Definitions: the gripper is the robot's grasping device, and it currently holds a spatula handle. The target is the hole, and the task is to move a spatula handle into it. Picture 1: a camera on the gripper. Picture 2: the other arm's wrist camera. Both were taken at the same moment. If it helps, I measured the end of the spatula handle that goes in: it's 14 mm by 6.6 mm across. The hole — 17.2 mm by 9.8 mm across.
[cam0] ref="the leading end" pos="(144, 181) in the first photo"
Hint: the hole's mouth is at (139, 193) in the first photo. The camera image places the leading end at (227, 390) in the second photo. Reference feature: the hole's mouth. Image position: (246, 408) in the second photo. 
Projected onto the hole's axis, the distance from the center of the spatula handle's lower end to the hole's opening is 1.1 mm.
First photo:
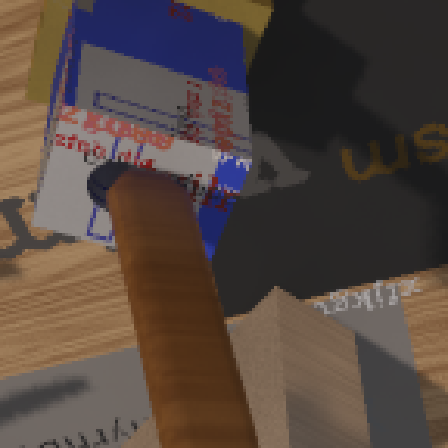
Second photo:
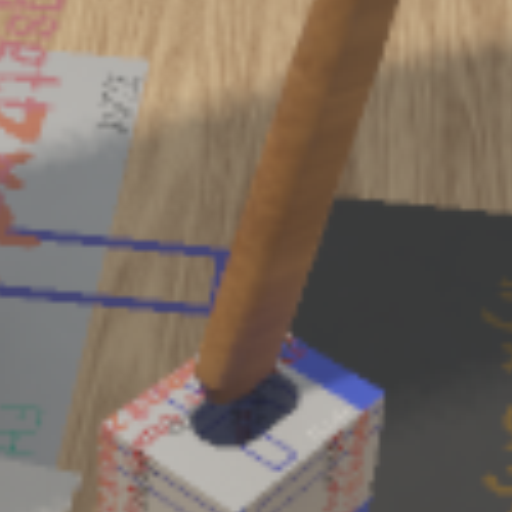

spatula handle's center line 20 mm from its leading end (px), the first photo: (167, 272)
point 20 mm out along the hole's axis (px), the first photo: (136, 271)
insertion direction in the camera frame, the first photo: [-0.03, -0.77, 0.64]
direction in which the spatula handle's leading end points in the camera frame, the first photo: [-0.21, -0.84, 0.50]
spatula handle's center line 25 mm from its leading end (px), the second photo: (278, 235)
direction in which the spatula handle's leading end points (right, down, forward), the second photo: [-0.30, 0.81, 0.51]
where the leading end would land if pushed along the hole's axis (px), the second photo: (227, 396)
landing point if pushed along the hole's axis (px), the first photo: (144, 177)
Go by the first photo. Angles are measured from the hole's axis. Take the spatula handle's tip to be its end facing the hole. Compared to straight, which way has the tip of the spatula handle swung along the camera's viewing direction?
Toward the camera
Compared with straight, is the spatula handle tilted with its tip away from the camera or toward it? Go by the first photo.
It's tilted with its tip toward the camera.
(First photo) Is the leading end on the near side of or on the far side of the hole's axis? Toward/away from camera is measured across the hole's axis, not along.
near side
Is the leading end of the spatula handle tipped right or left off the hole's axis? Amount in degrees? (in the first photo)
11° left
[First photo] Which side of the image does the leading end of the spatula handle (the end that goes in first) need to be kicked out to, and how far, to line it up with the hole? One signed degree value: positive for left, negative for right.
-11°
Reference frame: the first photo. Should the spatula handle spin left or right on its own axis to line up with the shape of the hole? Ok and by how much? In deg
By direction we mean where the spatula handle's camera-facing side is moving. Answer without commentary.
0°
